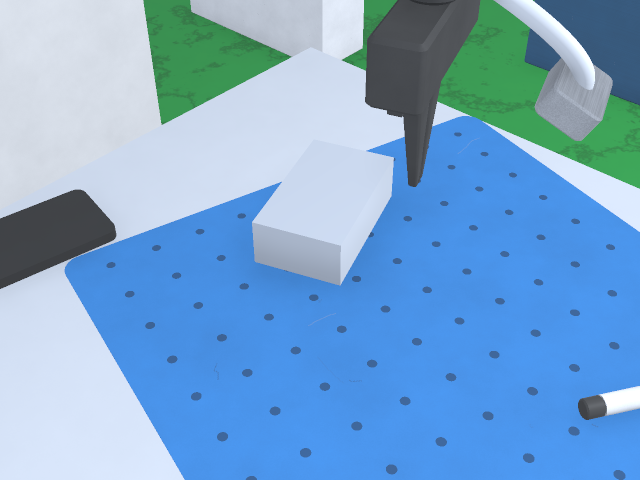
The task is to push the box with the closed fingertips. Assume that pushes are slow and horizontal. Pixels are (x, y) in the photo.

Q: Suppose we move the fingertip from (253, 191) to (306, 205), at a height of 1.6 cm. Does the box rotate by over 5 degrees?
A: No.
